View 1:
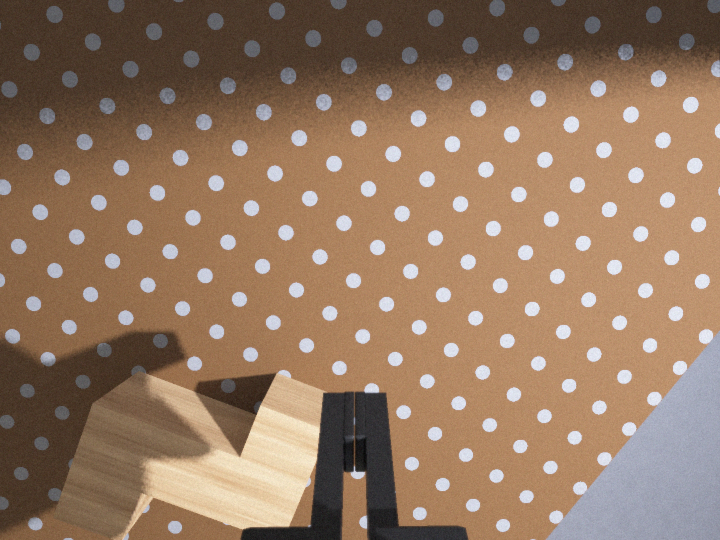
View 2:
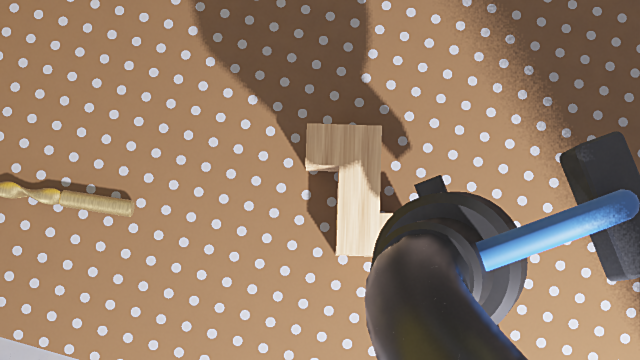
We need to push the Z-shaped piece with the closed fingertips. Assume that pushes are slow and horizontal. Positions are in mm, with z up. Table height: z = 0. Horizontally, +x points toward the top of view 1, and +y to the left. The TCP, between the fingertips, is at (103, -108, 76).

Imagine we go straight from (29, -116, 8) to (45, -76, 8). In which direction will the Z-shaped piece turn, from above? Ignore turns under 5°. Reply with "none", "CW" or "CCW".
none
